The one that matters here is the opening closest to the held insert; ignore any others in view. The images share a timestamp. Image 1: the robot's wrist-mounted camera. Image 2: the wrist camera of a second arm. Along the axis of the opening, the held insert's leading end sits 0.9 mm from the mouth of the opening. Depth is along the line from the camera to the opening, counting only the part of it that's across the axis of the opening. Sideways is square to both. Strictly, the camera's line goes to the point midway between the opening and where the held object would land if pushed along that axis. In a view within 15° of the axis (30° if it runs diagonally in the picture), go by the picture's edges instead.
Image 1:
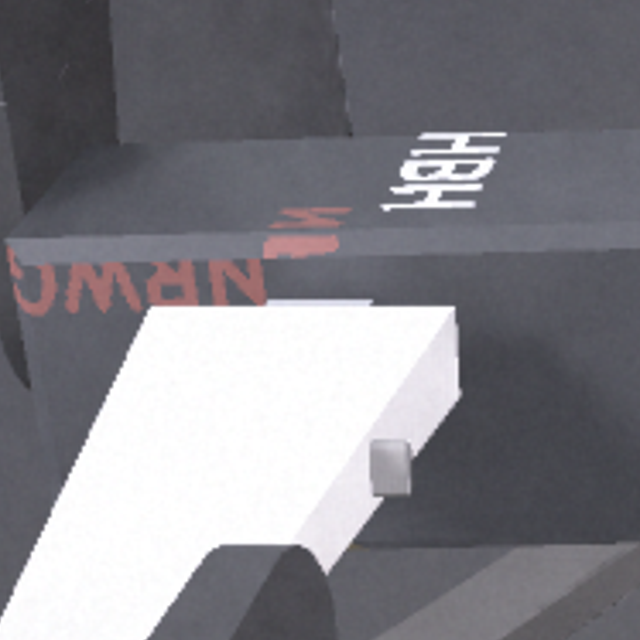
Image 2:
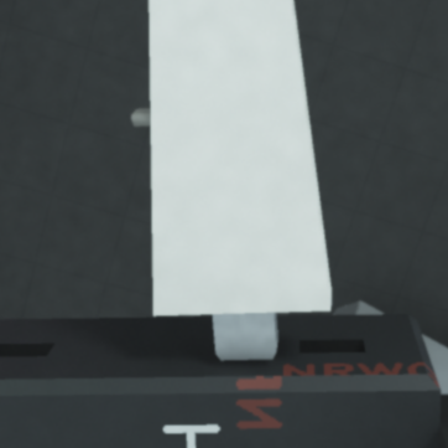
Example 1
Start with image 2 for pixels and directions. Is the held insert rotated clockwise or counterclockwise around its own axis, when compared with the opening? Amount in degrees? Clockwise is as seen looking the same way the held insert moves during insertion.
2 degrees clockwise
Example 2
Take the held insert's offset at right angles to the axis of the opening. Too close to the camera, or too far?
Too close.
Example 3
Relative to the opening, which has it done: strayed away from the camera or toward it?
toward
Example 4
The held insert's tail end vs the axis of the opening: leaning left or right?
Left
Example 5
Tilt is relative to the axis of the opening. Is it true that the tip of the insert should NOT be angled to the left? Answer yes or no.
no
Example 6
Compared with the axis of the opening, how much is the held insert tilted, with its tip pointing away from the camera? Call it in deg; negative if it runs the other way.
5
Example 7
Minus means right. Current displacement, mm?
8 mm
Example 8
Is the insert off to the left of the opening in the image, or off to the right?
It's off to the left.
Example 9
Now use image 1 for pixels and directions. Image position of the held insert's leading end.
(325, 321)
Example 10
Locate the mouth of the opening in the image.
(195, 389)
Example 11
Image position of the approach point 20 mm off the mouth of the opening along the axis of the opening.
(86, 566)
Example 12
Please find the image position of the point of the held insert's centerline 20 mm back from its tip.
(242, 457)
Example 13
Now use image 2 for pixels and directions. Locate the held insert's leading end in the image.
(247, 353)
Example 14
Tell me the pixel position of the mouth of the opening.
(331, 346)
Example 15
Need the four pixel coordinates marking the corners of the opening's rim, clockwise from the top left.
(299, 340), (363, 339), (365, 352), (299, 353)
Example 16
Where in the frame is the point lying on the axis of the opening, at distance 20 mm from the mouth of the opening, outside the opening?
(331, 129)
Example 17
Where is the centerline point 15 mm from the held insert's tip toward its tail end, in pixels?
(236, 190)
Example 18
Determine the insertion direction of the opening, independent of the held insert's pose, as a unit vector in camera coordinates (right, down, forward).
[0.02, 0.95, 0.33]
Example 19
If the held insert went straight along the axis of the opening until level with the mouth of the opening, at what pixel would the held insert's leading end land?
(248, 362)
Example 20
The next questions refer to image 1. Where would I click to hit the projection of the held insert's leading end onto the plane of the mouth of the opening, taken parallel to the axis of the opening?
(328, 314)
